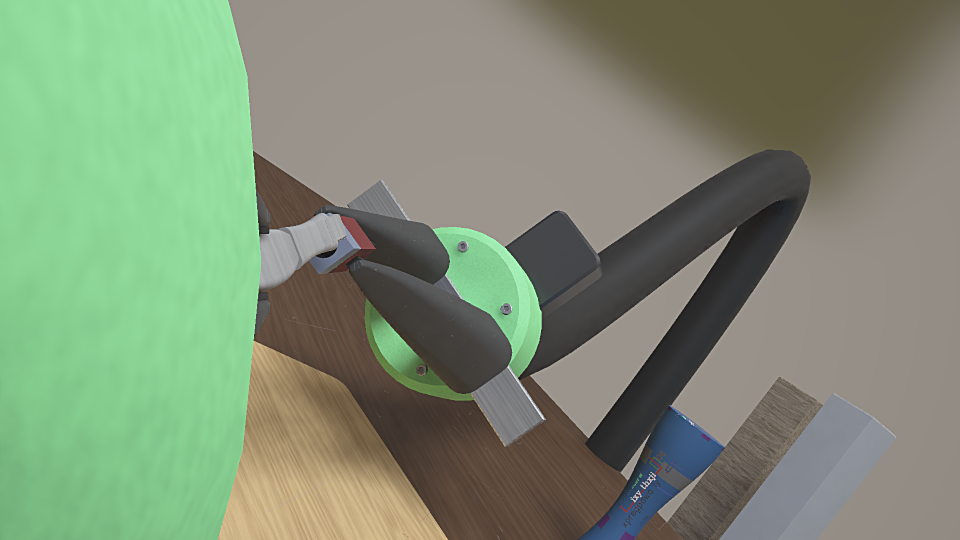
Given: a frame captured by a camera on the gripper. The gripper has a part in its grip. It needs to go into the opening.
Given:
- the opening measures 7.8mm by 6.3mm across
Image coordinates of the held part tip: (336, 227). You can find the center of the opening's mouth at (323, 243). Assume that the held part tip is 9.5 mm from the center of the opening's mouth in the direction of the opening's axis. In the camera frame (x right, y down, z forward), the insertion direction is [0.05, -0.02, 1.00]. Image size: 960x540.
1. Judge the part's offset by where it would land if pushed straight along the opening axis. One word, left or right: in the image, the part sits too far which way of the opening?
right
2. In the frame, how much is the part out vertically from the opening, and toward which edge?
4 mm, toward the top edge
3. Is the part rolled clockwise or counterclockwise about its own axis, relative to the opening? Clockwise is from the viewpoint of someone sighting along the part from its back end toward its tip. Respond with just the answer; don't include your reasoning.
clockwise
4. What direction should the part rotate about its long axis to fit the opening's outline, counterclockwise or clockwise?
counterclockwise
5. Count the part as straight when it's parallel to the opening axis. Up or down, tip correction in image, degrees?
Down 10°
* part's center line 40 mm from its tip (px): (278, 253)
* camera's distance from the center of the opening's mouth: 21.0 cm
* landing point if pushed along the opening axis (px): (344, 228)
